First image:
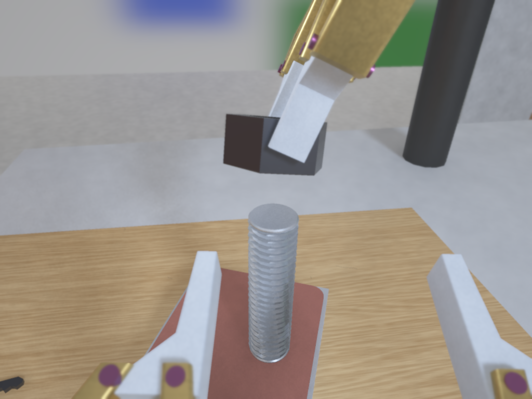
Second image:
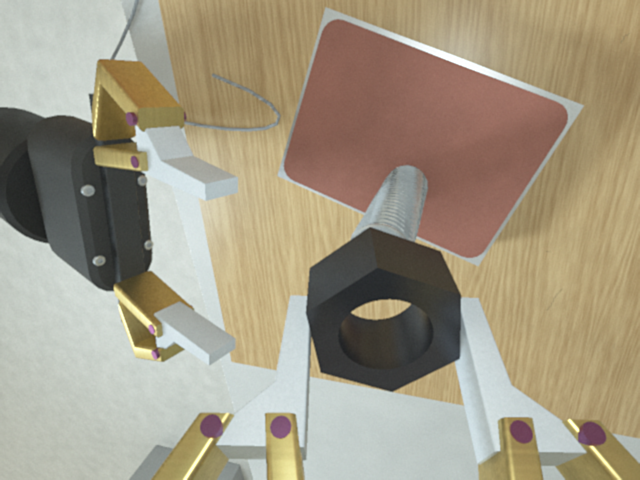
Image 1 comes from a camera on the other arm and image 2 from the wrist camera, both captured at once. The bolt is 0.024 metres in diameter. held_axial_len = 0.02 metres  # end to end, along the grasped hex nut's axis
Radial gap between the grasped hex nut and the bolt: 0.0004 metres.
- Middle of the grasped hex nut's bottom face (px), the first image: [274, 166]
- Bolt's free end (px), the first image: [273, 215]
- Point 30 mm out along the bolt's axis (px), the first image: [275, 155]
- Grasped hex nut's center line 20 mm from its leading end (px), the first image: [278, 119]
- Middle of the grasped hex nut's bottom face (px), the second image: [377, 288]
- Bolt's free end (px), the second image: [378, 254]
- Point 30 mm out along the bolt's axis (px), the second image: [360, 298]
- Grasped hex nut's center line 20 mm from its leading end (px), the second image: [385, 335]
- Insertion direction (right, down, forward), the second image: [0.31, -0.40, 0.86]
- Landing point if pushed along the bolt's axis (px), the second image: [388, 255]
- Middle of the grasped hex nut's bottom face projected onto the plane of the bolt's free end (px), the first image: [272, 211]
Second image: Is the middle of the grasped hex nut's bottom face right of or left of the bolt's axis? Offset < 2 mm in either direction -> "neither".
Right
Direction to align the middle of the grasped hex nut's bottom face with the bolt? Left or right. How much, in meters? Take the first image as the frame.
0.000 m
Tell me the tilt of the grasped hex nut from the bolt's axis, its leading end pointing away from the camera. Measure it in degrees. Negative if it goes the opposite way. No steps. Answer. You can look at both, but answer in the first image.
-17
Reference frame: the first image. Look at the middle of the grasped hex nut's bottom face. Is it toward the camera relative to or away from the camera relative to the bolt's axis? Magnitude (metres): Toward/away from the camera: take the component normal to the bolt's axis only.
Away, 0.004 m
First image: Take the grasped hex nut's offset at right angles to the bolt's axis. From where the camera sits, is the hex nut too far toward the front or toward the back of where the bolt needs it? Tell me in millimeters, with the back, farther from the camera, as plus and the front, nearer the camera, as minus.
+4 mm
